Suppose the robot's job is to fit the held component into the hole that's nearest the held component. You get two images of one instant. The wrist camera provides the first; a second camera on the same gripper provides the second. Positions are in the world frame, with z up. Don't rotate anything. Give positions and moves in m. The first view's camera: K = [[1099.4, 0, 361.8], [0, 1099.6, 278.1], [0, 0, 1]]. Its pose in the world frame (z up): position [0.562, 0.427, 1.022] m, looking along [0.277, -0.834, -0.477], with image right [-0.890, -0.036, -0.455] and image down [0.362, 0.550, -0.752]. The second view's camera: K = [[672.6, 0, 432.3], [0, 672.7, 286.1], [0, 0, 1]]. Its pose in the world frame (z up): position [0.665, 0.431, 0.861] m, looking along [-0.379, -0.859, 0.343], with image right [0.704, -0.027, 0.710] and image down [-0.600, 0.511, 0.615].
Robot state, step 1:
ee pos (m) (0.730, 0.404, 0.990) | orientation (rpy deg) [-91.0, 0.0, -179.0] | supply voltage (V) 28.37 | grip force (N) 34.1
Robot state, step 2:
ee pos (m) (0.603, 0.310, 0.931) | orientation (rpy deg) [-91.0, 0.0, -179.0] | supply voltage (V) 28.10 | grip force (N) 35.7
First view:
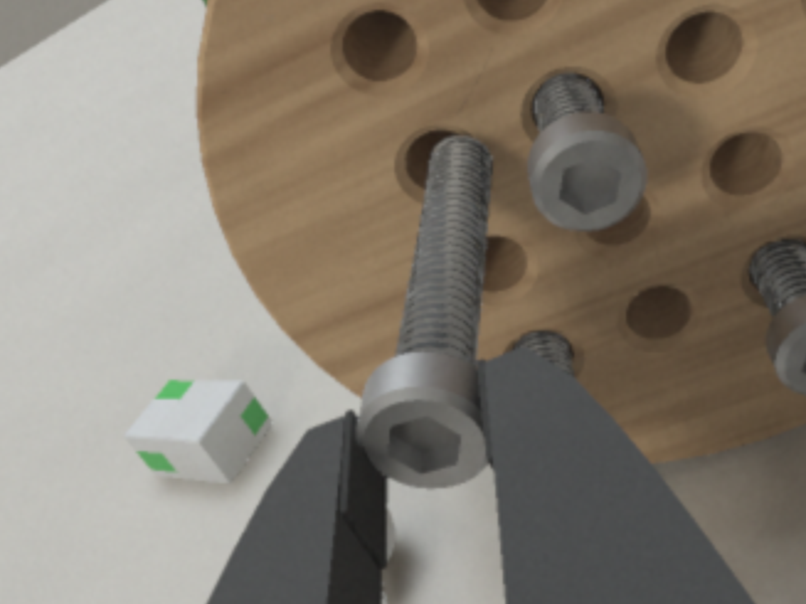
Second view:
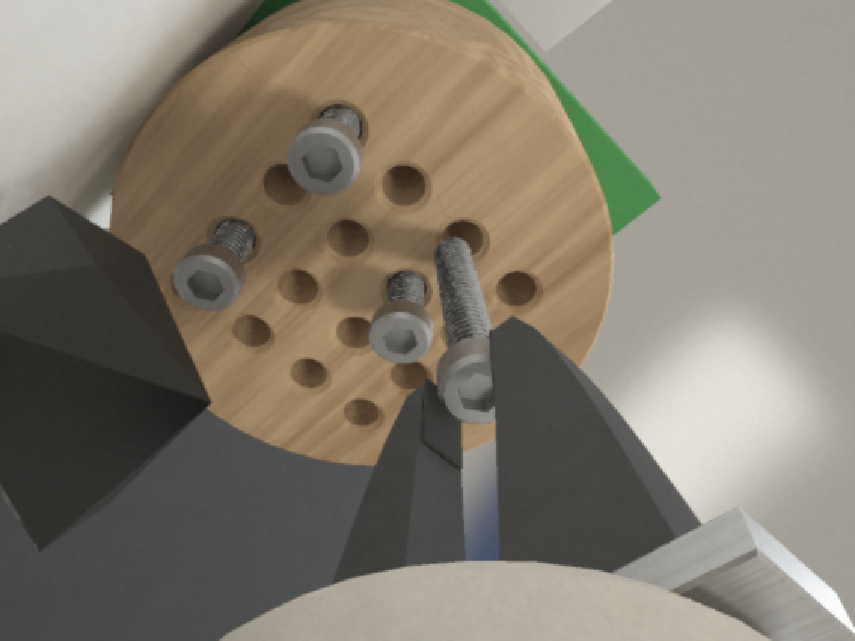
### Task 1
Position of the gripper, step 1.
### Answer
(0.730, 0.404, 0.990)
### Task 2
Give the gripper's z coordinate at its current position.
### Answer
0.931 m
